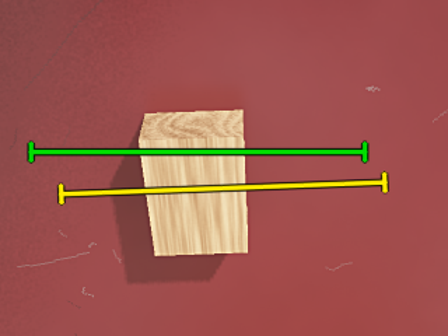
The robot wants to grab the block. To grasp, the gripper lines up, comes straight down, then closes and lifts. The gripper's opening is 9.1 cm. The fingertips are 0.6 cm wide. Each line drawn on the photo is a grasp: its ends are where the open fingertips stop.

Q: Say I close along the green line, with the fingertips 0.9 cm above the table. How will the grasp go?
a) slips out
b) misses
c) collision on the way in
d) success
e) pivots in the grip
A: d
